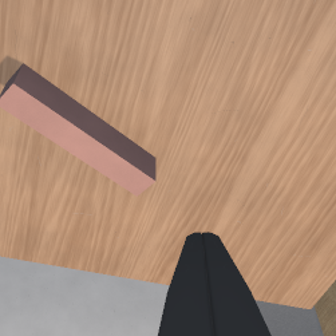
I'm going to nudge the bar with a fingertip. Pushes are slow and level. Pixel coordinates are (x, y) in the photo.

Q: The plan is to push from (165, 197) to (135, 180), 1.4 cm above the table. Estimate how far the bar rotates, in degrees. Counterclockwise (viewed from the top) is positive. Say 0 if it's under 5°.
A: 0
